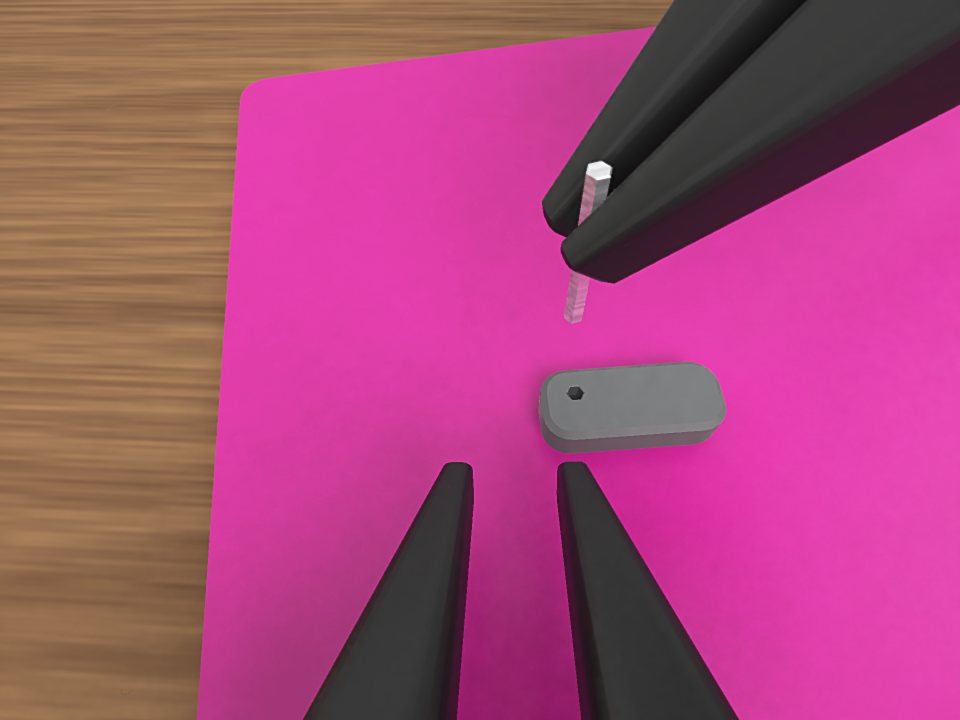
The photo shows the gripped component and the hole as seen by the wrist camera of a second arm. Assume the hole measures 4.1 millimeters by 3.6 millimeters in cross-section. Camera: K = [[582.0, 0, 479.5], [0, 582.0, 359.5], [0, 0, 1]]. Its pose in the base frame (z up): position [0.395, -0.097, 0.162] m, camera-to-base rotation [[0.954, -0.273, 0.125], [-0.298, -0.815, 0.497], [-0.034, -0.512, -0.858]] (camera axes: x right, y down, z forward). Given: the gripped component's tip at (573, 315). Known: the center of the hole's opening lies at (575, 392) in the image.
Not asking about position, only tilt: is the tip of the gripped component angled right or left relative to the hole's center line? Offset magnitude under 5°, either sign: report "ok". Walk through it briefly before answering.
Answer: Tip at (573, 315)
30 mm back along its center line: (595, 193)
If it were straight, that would be at (595, 193)
The difference has a component of 0.0 px right
At about 7.16 px/mm, that's 0.0 / 7.16 = 0.0 mm
Its tail end leans asin(0.0 / 30) = 0° that way
Answer: ok
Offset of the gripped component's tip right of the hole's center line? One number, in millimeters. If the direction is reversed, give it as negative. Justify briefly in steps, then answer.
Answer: Tip at (573, 315), hole at (575, 392)
Gap along the axis ≈ 36.2 mm
Pushed straight in, it lands at (557, 403)
Its miss has a component of 15.4 px left
Scale that way ≈ 4.22 px/mm
Offset = 15.4 / 4.22 = 3.6 mm
Answer: -3.6
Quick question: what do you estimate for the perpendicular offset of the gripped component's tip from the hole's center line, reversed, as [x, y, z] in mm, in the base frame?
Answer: [5.1, 1.3, 0.0]
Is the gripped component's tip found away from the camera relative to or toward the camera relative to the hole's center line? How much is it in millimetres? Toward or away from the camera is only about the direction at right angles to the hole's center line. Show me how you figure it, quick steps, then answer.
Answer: Tip at (573, 315), hole at (575, 392)
Gap along the axis ≈ 36.2 mm
Pushed straight in, it lands at (557, 403)
Its miss has a component of 14.1 px toward the camera
Scale that way ≈ 3.69 px/mm
Offset = 14.1 / 3.69 = 3.8 mm
Answer: toward, 3.8 mm
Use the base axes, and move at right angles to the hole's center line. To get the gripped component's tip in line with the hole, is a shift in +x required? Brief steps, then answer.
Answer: Move right ≈ 3.6 mm, along [0.85, -0.53, 0.00]
Move away from the camera ≈ 3.8 mm, along [0.53, 0.85, 0.00]
x: 3.6 × 0.85 + 3.8 × 0.53 = 5.1 mm
Answer: yes
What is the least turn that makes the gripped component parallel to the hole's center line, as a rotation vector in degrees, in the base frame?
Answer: [0, 0, 0]
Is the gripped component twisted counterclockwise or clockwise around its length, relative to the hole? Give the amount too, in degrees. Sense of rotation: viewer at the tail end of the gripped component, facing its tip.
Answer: counterclockwise, 12°
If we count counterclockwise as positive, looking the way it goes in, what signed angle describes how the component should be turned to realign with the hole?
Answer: -12°
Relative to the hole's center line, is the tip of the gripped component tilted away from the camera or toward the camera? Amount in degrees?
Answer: 0°
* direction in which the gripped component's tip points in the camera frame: [0.03, 0.51, 0.86]
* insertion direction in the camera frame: [0.03, 0.51, 0.86]
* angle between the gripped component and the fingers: 41°
